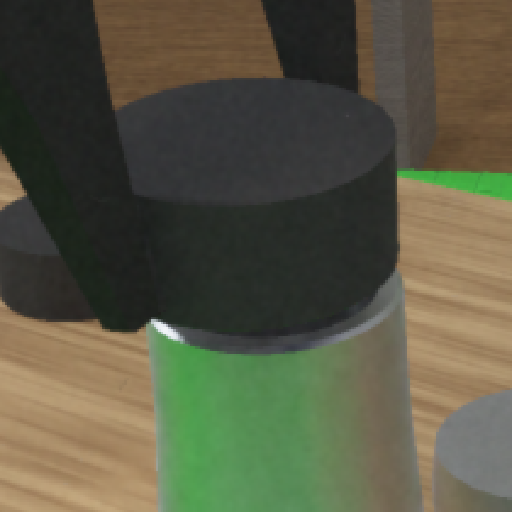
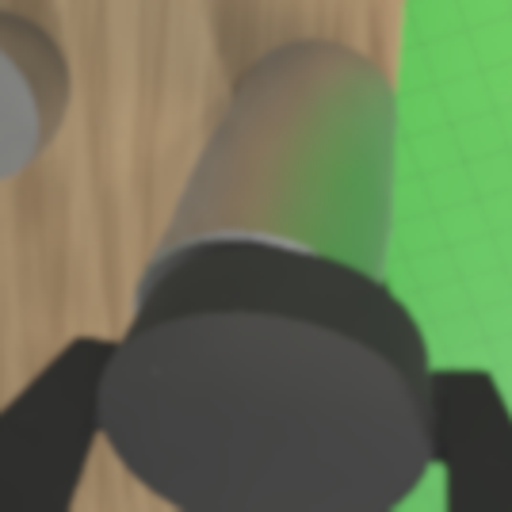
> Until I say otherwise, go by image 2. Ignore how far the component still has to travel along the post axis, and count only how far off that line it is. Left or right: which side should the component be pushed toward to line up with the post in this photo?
left
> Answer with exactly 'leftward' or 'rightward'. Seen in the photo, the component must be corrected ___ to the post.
leftward
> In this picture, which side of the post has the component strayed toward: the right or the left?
It has strayed toward the right.
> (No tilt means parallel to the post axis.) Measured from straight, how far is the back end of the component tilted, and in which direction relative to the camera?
2°, toward the camera
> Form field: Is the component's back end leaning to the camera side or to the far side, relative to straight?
The back end leans 2° to the camera side.
